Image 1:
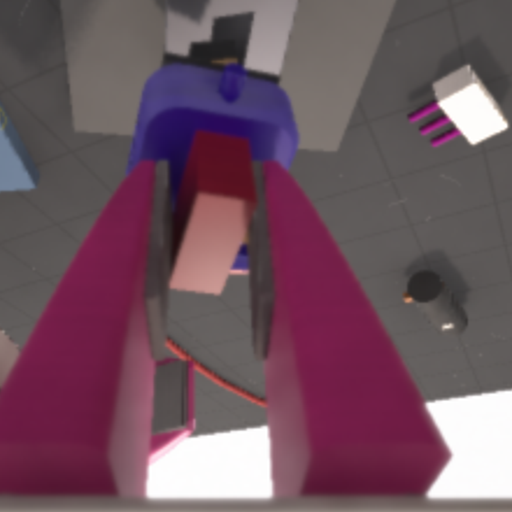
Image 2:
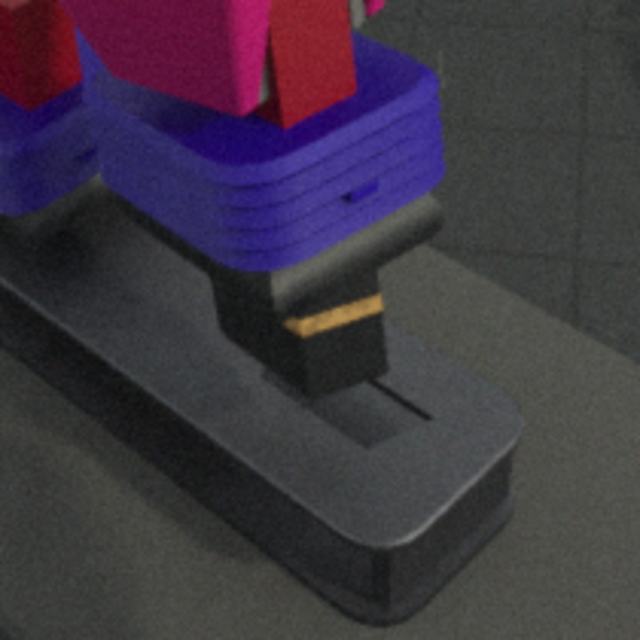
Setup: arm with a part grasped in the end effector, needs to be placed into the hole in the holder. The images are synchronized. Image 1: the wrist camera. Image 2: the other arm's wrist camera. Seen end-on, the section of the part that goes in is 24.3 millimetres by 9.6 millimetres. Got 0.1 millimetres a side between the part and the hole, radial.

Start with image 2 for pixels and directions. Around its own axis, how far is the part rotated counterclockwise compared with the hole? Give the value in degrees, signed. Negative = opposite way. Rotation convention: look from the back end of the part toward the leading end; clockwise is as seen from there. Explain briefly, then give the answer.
Across its leading end, its midline runs from x=266, y=367 to x=323, y=333
Matched to the hole, that would run from x=269, y=369 to x=320, y=331
So it's rolled about 8° clockwise
Final answer: -8

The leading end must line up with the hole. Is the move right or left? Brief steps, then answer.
Leading end at x=295, y=350, hole at x=337, y=391
Gap along the axis ≈ 12.7 mm
Pushed straight in, it lands at x=298, y=418
Its miss has a component of 39.6 px left
Scale that way ≈ 7.66 px/mm
Offset = 39.6 / 7.66 = 5.2 mm
Final answer: right

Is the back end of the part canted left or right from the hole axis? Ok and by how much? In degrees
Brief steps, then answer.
Leading end at x=295, y=350
30 mm back along its center line: x=263, y=144
If it were straight, that would be at x=286, y=163
The difference has a component of 23.8 px left
At about 8.94 px/mm, that's 23.8 / 8.94 = 2.7 mm
Its back end leans asin(2.7 / 30) = 5° that way, so its leading end points right
Final answer: 5° left

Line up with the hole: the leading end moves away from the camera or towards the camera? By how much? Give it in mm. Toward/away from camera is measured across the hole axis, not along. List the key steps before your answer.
Image 2: leading end at x=295, y=350, hole at x=337, y=391
Image 1: leading end at x=201, y=78, hole at x=228, y=50
Let g be the gap along the axis, d the offset away from image 2's camera, and s the offset to the right in image 2
s ≈ -5.2 mm
In image 2 it looks 5.1 mm out along the axis: 0.67 g + 0.74 d + 0.01 s = 5.1
In image 1 it looks 6.4 mm out along the axis: 0.6 g - 0.47 d + 0.65 s = 6.4
Solving: g = 12.7 mm, d = -4.6 mm
Final answer: 4.6 mm away

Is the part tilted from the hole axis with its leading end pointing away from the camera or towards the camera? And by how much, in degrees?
8° towards

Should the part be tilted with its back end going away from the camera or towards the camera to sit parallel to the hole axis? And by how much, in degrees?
8° towards
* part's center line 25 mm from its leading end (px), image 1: x=204, y=139
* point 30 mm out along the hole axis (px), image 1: x=229, y=132
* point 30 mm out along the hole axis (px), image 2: x=334, y=221
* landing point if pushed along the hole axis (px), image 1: x=202, y=46

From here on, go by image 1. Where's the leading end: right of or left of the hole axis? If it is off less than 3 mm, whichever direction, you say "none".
left

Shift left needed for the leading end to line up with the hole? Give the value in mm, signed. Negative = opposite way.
-6.7
